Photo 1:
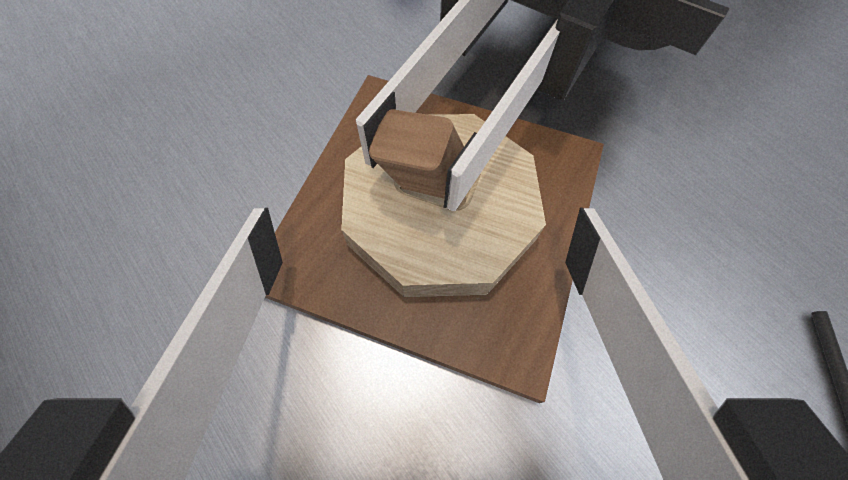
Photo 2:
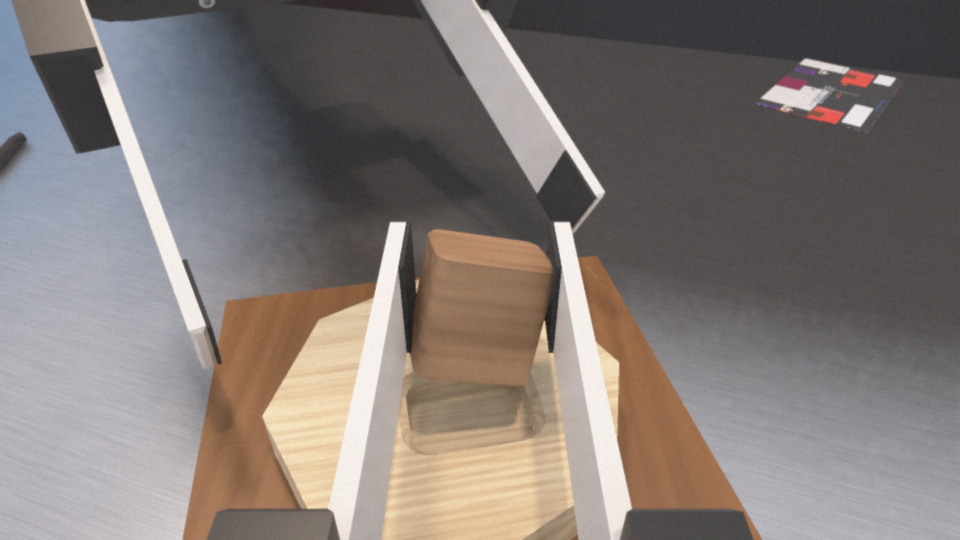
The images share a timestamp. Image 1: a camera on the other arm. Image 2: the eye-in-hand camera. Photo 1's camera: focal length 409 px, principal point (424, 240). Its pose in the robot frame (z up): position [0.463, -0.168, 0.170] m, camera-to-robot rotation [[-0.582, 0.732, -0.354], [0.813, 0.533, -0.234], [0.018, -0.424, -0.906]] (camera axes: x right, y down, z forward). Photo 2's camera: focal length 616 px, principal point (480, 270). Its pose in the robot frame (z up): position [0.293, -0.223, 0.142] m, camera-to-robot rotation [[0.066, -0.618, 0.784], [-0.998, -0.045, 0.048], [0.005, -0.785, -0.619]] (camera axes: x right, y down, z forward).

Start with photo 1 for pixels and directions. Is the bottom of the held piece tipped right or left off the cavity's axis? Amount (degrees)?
19 degrees right

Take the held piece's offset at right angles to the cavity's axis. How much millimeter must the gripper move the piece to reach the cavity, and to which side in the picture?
1.2 mm to the right

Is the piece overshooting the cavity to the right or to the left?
left

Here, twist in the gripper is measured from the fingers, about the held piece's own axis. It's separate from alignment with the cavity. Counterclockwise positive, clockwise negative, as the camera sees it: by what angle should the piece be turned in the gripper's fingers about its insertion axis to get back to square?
-12°

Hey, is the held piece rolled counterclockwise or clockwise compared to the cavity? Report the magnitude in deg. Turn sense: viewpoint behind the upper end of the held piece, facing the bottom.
1 degree clockwise

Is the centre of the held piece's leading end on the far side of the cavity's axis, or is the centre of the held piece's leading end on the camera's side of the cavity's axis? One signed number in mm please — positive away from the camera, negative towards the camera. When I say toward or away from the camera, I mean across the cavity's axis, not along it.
-4.0

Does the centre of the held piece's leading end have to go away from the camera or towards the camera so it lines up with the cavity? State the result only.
Away

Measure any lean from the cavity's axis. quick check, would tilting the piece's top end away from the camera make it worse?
no
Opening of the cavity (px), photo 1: (437, 177)
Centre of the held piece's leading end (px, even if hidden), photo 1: (434, 172)
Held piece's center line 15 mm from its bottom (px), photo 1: (421, 155)
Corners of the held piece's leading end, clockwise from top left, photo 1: (413, 147), (471, 158), (457, 200), (398, 186)
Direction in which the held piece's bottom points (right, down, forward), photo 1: [0.32, 0.25, 0.91]
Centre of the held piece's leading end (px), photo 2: (466, 362)
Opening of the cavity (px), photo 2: (469, 402)
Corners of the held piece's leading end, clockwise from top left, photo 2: (408, 340), (508, 348), (527, 387), (416, 379)
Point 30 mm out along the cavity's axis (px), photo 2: (468, 303)
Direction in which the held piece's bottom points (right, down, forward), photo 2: [-0.21, 0.92, 0.33]
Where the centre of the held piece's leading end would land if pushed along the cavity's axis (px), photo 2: (466, 389)
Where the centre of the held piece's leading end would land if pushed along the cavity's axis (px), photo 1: (433, 185)

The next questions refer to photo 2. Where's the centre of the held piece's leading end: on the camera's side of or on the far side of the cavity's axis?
Far side

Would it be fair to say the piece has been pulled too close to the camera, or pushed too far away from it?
pushed
